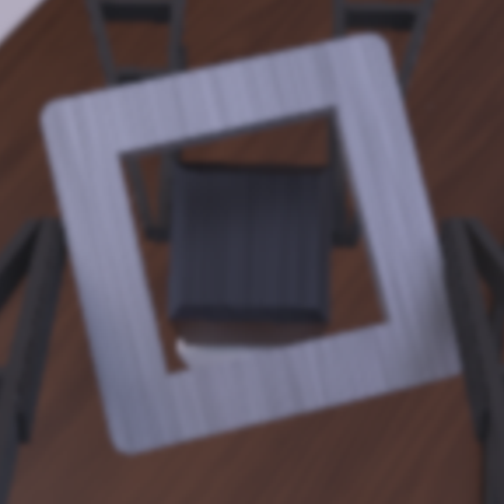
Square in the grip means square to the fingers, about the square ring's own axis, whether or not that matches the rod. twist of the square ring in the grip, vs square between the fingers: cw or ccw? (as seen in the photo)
ccw
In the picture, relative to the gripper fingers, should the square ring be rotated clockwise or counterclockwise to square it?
It should be rotated clockwise.
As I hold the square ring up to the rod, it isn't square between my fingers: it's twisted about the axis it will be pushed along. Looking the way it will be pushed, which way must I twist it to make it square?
Clockwise
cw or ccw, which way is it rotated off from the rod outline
ccw
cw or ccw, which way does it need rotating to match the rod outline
cw
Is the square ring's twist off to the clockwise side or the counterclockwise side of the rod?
counterclockwise
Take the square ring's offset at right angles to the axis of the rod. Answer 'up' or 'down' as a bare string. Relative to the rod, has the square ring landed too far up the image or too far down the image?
down
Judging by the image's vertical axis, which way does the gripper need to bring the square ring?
Up
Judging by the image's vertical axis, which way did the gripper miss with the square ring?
Down
